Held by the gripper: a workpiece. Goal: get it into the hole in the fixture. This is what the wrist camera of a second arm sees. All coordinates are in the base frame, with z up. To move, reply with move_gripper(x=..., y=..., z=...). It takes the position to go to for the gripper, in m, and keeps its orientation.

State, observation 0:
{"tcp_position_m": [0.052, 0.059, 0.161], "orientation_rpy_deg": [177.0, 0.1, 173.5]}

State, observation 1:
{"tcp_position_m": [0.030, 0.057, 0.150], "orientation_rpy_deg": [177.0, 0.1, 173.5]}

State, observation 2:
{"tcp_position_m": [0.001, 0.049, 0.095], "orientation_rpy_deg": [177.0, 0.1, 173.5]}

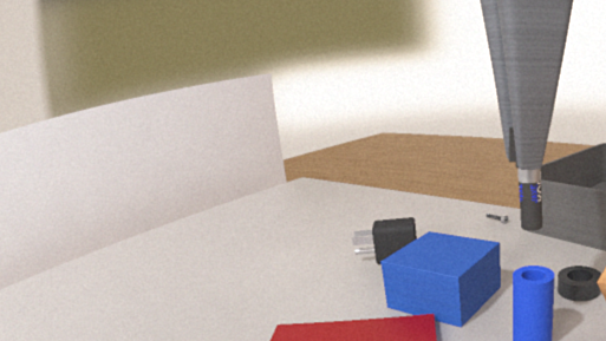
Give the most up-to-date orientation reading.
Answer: [177.0, 0.1, 173.5]
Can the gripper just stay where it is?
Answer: move_gripper(x=0.001, y=0.049, z=0.095)
